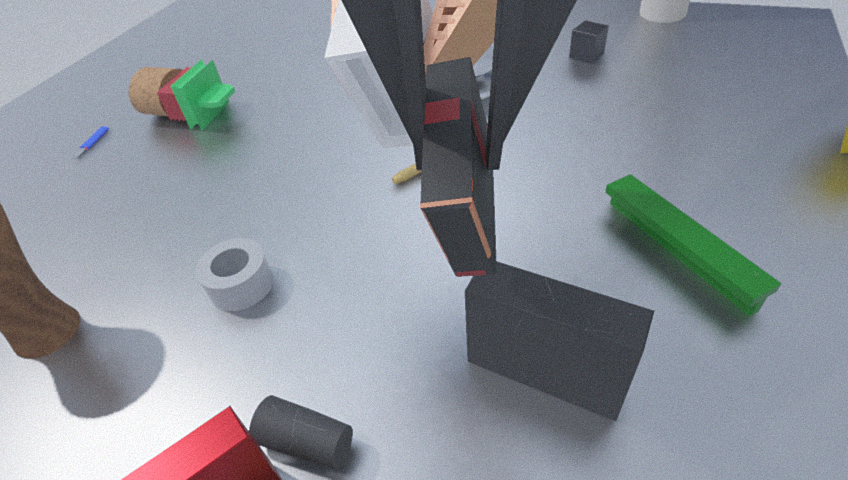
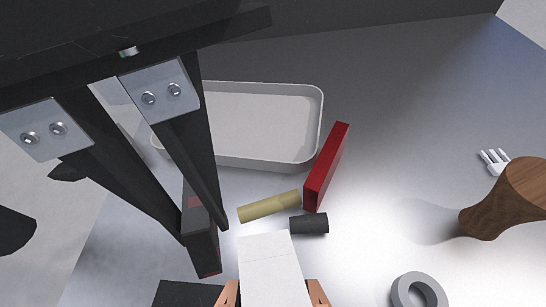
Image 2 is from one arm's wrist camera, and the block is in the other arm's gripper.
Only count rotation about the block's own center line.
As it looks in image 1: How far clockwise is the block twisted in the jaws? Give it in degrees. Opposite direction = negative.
-12.4

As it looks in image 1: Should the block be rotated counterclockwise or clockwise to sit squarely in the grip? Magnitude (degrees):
Clockwise, 12.4 degrees

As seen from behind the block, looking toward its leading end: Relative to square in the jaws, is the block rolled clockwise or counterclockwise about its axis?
Counterclockwise
